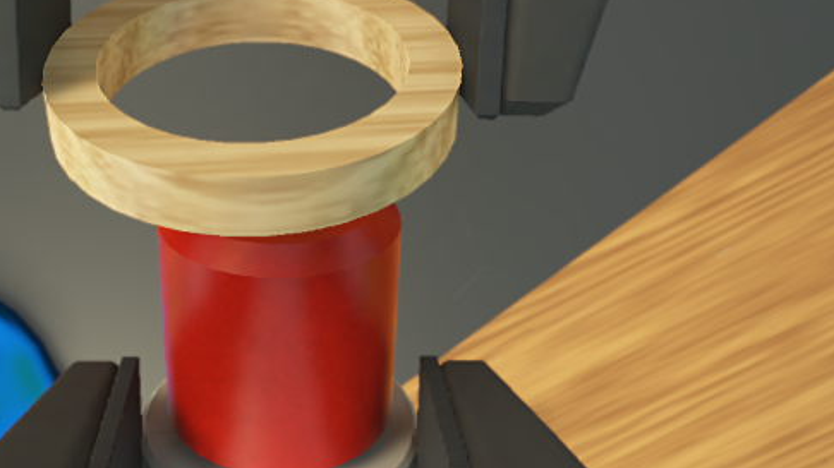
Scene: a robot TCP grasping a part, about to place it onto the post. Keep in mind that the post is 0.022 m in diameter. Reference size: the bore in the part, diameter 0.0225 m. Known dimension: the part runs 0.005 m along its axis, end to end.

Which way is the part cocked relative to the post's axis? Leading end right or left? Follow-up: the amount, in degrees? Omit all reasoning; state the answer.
Right, 1°

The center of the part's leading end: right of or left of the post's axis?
Left

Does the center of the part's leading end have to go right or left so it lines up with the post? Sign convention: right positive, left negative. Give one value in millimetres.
+2

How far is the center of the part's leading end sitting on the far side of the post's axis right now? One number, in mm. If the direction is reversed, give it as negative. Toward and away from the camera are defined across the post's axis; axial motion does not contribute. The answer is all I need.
-12

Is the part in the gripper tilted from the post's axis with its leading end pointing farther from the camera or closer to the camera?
Farther
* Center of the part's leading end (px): (254, 112)
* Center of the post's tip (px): (279, 196)
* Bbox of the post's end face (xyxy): [179, 156, 379, 243]
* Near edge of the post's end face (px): (281, 244)
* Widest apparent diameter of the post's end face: 200 px
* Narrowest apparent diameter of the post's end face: 88 px
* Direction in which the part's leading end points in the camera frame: [0.01, 0.83, 0.56]
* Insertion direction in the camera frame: [0.00, 0.92, 0.40]
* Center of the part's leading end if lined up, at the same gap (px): (279, 63)
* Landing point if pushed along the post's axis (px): (256, 260)
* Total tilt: 11°
